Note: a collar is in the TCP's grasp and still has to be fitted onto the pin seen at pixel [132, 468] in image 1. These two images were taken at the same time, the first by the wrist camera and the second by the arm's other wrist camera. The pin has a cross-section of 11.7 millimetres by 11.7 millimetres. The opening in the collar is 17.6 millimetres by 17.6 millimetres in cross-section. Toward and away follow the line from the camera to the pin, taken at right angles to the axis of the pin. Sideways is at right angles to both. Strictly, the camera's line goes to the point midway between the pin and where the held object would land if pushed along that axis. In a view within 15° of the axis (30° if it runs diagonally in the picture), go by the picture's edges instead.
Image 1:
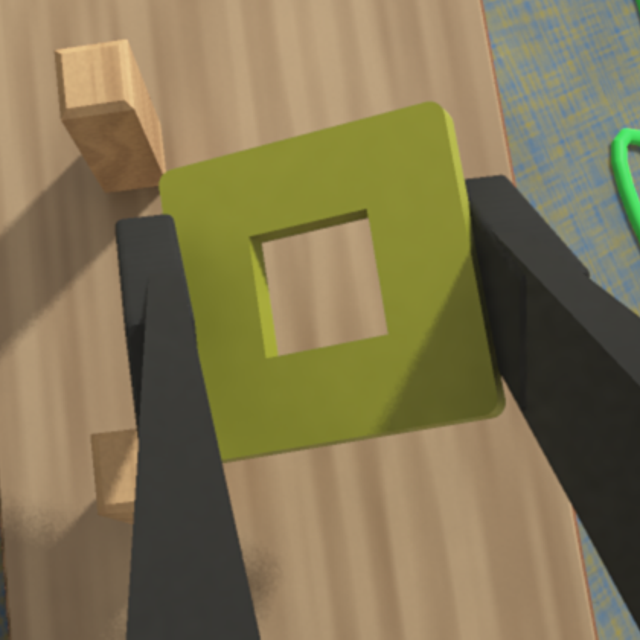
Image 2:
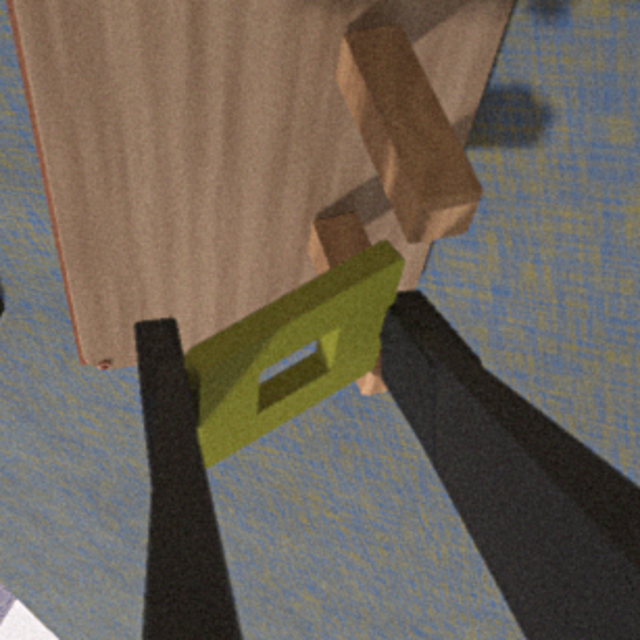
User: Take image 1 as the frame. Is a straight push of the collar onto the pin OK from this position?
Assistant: No. Swing the collar's tail end 18° to the right, pivoting on its leading end. Move the collar 28.9 mm to the left and 24.1 mm toward the bottom of the picture. Then slide it straight on.
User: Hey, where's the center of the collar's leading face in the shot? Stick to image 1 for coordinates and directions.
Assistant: [328, 289]
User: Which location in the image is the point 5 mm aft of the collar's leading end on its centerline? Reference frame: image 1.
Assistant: [316, 284]
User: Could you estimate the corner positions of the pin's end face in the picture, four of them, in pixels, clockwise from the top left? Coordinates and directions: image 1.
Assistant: [98, 441], [160, 433], [166, 497], [104, 504]
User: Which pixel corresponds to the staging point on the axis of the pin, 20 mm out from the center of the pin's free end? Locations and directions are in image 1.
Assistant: [110, 457]
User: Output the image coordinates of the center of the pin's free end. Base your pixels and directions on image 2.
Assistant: [447, 223]
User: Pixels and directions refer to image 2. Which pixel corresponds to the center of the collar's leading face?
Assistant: [281, 351]
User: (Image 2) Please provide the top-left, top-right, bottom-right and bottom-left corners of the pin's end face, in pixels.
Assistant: [428, 212], [477, 202], [465, 233], [418, 243]
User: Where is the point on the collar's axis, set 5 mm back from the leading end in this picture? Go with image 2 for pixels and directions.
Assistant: [296, 371]
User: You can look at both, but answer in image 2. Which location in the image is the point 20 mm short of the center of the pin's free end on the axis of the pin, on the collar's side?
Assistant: [490, 316]
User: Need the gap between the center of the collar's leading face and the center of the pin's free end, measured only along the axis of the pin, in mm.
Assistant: 7.1
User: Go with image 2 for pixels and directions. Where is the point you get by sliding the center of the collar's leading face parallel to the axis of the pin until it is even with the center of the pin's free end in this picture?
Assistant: [271, 320]
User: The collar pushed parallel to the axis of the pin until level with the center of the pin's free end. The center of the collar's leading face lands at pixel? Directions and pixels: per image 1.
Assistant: [328, 299]
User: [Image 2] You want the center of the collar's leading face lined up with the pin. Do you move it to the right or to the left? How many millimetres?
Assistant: 36.4 mm right
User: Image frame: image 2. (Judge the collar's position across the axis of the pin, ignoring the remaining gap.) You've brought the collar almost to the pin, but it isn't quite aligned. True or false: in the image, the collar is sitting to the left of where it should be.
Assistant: True
